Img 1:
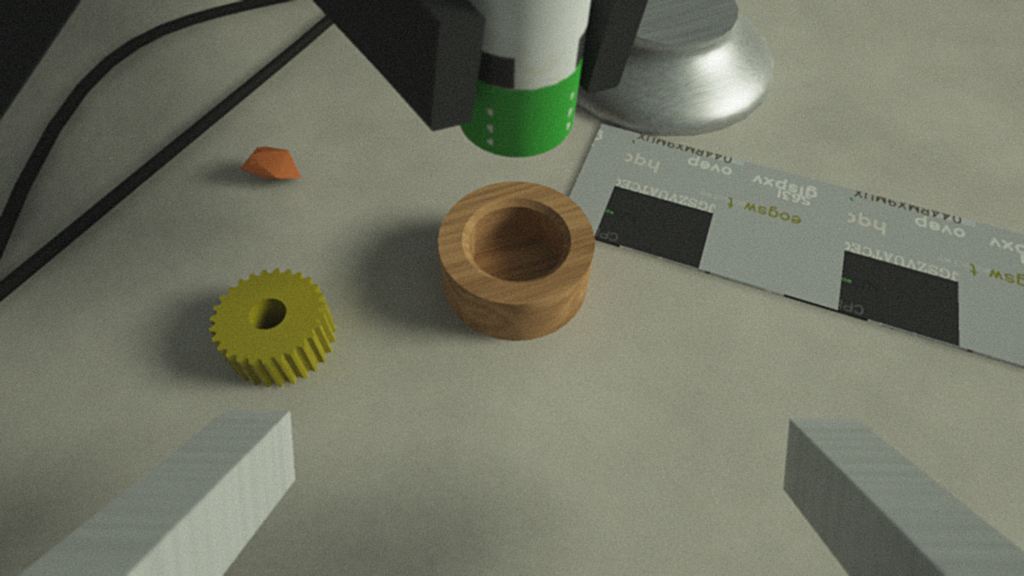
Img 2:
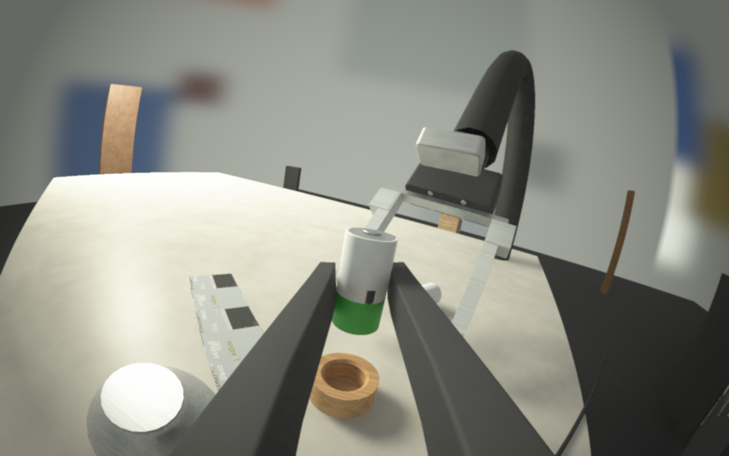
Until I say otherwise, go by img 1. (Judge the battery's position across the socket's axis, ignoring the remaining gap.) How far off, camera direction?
1.4 mm too far from the camera.
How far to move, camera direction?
1.4 mm toward the camera.
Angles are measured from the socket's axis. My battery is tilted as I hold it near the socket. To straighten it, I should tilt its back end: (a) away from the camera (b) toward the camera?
a
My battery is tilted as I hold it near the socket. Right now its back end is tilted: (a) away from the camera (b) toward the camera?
b
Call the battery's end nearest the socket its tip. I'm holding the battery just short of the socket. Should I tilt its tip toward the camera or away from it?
Toward the camera.
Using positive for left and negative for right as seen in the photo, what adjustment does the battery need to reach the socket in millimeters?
-0.9 mm
